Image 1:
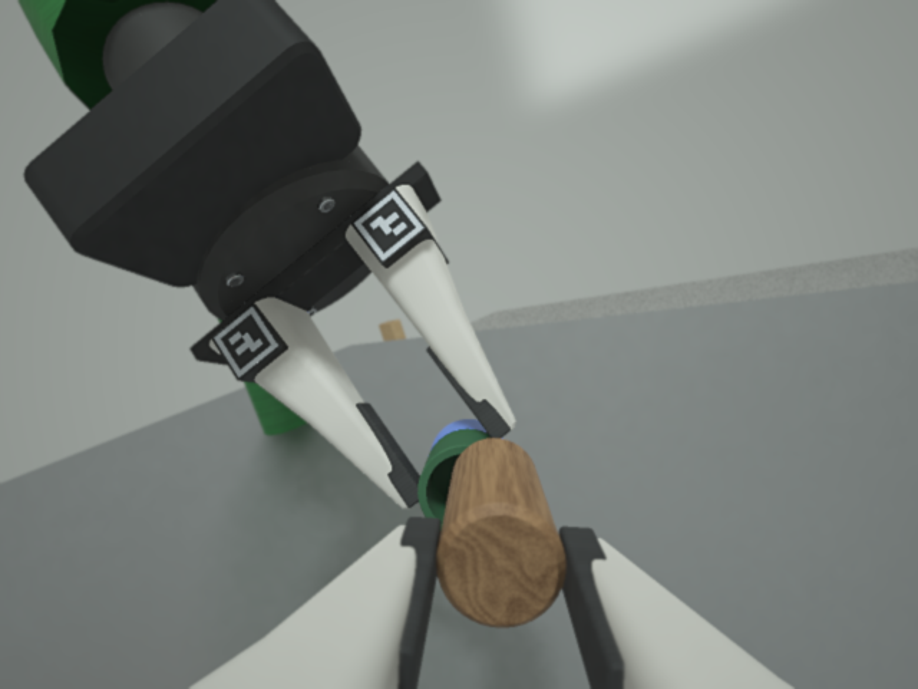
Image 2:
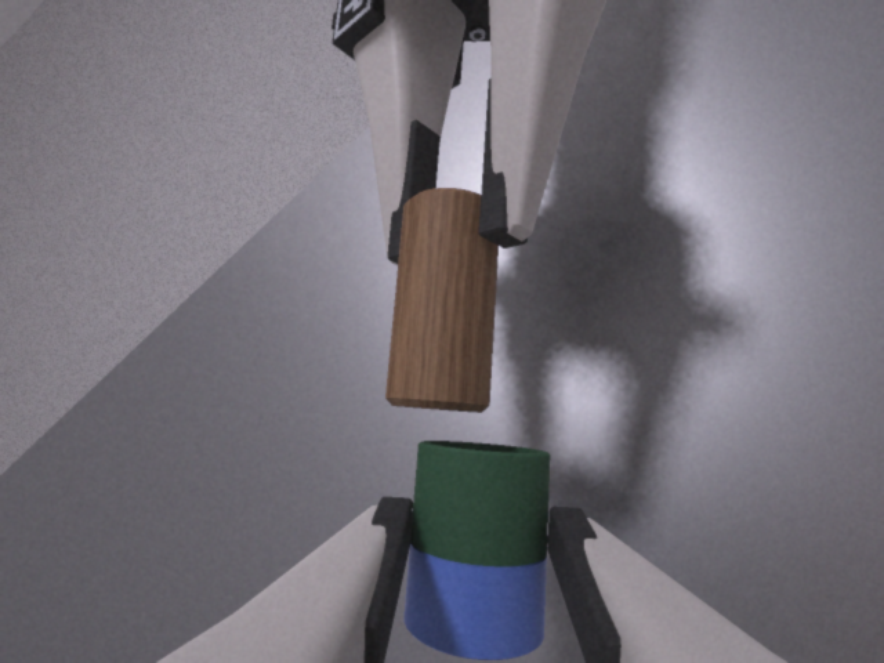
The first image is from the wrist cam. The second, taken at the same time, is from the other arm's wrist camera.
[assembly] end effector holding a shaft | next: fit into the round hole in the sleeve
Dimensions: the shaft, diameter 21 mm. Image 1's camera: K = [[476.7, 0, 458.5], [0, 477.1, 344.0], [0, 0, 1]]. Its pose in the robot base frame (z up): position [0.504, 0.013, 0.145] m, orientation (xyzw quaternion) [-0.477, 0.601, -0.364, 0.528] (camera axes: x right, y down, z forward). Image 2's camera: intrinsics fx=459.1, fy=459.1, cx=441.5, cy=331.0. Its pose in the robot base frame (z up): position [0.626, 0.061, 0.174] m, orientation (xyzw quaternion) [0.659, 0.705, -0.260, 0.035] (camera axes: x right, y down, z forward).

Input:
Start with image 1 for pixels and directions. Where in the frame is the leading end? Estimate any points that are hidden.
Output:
(494, 478)

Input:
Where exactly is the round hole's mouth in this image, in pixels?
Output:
(466, 493)

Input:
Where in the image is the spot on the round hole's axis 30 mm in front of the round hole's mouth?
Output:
(460, 548)

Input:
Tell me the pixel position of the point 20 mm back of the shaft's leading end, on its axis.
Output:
(496, 510)

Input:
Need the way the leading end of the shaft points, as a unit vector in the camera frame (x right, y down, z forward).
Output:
[0.05, -0.06, 1.00]

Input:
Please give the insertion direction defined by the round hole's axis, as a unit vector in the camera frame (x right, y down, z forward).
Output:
[0.05, -0.06, 1.00]

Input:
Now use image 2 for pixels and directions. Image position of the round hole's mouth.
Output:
(483, 446)

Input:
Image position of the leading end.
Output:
(436, 409)

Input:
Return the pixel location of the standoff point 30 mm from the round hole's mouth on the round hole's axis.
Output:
(492, 299)

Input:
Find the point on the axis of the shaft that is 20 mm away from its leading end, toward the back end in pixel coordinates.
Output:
(444, 312)

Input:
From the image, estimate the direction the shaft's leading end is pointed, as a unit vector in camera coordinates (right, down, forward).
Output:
[-0.08, 0.98, -0.17]

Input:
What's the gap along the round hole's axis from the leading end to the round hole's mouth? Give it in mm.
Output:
7 mm

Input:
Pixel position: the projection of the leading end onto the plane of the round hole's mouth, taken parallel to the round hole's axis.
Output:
(434, 442)

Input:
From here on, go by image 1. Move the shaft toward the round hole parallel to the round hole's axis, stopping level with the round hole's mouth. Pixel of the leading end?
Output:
(494, 469)

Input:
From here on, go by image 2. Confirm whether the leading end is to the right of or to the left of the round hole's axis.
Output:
left

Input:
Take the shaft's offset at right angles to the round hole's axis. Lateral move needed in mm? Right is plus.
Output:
10 mm

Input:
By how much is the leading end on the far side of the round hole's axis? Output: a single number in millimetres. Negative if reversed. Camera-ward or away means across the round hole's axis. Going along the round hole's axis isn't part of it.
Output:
0

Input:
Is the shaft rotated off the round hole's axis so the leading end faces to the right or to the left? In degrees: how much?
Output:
0.0°
